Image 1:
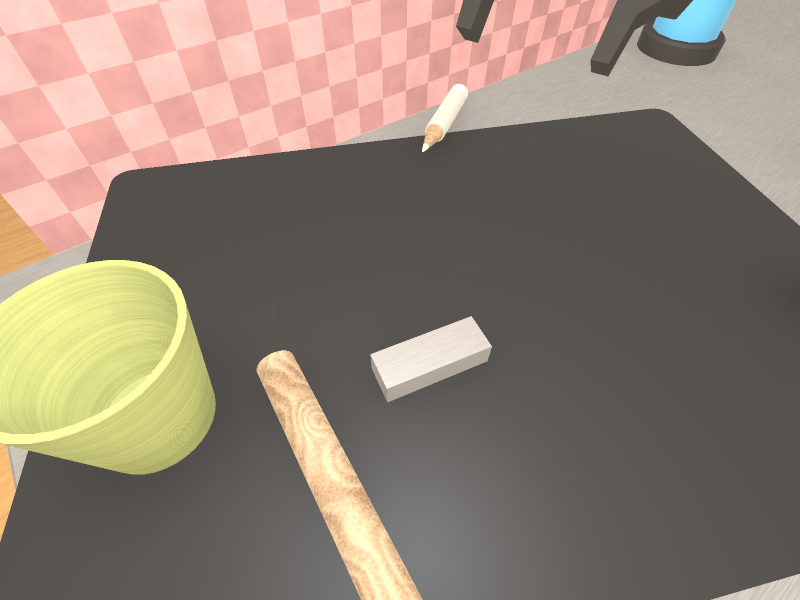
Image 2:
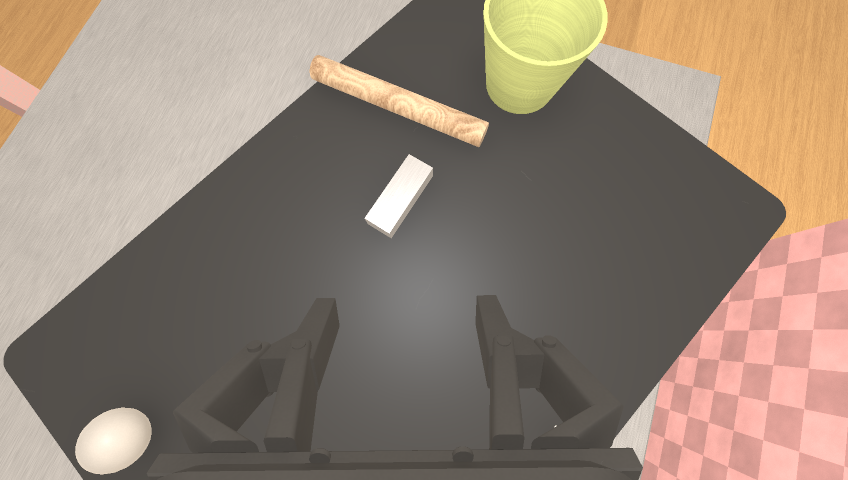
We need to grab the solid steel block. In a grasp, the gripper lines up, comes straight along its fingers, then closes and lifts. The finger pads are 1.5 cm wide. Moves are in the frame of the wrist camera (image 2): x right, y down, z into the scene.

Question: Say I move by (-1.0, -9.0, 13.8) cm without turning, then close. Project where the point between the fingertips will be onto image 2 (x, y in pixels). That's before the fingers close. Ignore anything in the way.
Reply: (401, 163)

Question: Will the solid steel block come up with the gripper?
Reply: No.

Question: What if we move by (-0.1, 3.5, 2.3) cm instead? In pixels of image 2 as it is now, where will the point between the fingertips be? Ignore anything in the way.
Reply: (407, 375)
